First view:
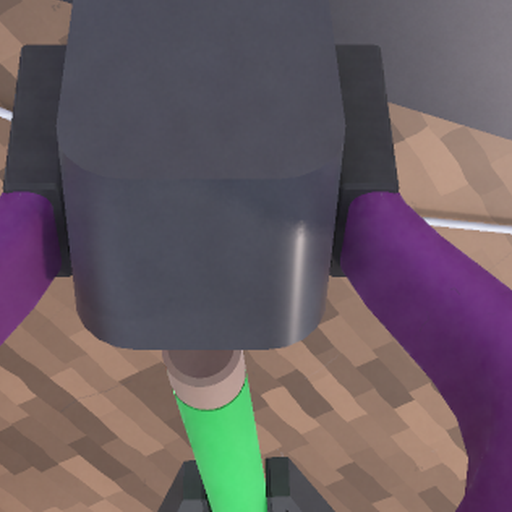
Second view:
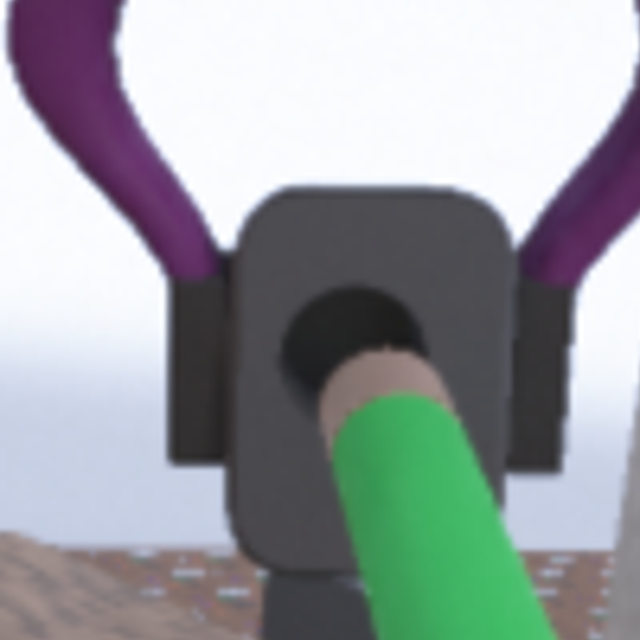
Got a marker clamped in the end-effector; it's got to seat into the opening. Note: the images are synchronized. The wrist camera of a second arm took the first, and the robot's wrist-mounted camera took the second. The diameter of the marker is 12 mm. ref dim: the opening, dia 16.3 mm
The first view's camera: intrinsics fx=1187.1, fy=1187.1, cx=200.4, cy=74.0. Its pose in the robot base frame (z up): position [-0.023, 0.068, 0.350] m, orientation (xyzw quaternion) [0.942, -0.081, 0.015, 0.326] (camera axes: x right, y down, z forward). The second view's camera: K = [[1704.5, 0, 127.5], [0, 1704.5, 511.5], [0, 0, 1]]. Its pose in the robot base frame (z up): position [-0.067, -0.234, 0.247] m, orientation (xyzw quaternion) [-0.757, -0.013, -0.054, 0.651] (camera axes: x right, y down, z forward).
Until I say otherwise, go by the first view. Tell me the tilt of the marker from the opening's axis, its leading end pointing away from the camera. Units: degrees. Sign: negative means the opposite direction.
-14

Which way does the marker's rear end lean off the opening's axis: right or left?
right

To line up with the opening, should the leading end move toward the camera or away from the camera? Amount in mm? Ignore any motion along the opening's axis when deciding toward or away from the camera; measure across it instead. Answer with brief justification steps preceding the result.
Leading end at [200, 345], opening at [187, 236]
Gap along the axis ≈ 26.2 mm
Pushed straight in, it lands at [200, 227]
Its miss has a component of 8.5 px away from the camera
Scale that way ≈ 5.7 px/mm
Offset = 8.5 / 5.7 = 1.5 mm
Answer: 1.5 mm toward
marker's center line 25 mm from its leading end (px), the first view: [214, 401]
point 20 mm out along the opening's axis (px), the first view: [188, 328]
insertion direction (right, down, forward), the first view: [0.00, -0.75, -0.66]
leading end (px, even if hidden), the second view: [381, 405]
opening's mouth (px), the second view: [353, 359]
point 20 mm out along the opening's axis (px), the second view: [360, 381]
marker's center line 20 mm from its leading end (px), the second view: [413, 494]
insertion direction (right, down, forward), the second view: [0.09, -0.20, 0.98]
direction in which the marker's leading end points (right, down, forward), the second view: [0.00, -0.44, 0.90]
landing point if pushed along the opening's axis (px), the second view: [369, 373]

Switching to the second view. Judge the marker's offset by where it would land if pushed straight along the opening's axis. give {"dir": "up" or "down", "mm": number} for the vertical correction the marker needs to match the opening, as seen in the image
{"dir": "up", "mm": 1.5}

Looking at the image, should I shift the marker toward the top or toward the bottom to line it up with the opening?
Shift it toward the top of the image.
